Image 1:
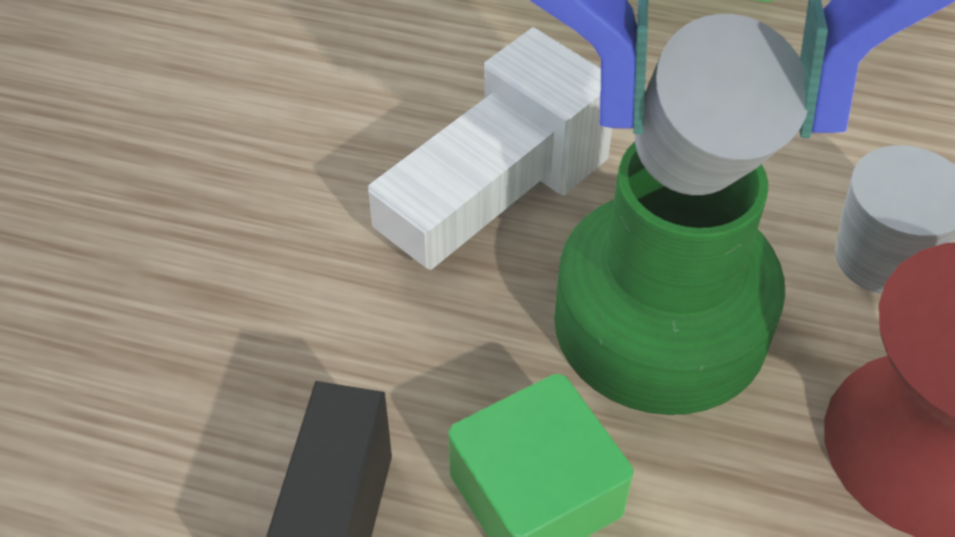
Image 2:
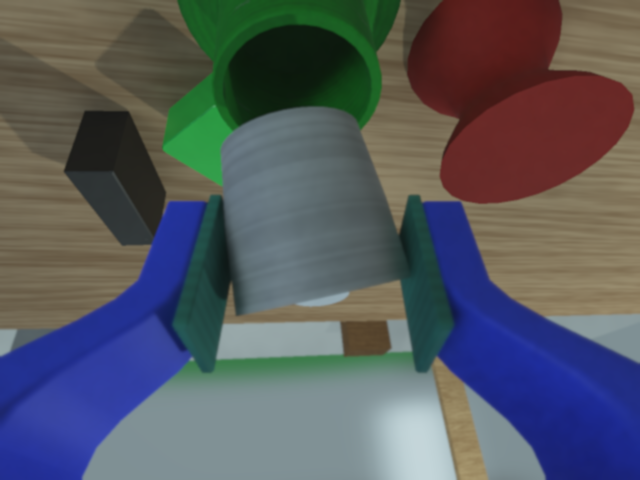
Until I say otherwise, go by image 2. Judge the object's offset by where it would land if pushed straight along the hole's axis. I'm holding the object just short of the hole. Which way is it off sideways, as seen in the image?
Left.
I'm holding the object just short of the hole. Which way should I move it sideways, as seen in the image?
Right.
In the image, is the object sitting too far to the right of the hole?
No
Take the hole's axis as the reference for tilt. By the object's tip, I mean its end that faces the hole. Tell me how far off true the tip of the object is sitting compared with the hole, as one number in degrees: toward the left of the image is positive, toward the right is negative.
9°
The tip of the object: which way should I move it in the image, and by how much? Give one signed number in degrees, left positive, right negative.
-9°
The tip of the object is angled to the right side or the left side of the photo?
It is angled to the left side.
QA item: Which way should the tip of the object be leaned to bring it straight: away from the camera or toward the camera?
The tip should be leaned 21° away from the camera.
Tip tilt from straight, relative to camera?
21° toward the camera.
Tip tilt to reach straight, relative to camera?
21° away from the camera.
